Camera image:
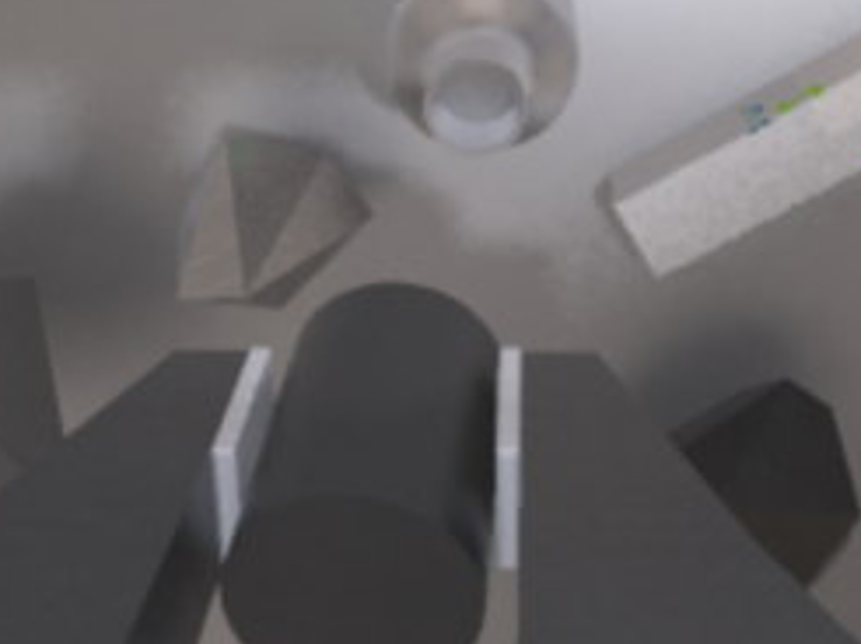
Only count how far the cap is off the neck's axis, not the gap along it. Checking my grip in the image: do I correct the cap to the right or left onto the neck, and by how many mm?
Right, 4 mm
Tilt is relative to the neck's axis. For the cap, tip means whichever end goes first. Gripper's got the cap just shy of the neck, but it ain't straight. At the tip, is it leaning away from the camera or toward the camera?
Toward
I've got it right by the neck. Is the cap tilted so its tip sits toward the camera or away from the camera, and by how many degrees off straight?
Tip toward the camera, 6°
